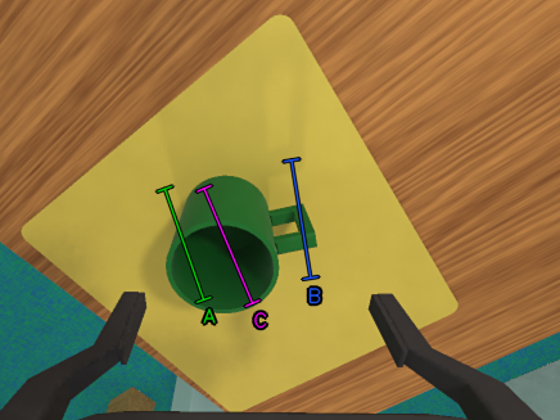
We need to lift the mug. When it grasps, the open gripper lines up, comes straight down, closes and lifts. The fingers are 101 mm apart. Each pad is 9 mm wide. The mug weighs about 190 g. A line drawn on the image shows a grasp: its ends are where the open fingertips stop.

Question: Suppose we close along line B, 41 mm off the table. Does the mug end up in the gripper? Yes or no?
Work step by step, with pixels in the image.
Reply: Open fingertips: (291, 160) and (310, 278)
Way in: clear.
The fingers overlap it by 27 mm from their tips.
Width at the pads: 11 mm
Once gripped, the pads press on it head-on.
Weight: about 190 g
Center of mass: (232, 233), 52 mm horizontally from the middle of where it's gripped
The pads can hold that.
Answer: Yes
